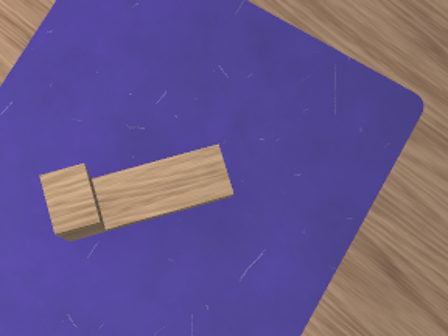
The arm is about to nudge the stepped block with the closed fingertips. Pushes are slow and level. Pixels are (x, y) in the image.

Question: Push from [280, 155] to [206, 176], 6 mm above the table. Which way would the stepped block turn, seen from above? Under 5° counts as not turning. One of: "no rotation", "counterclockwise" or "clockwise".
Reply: no rotation
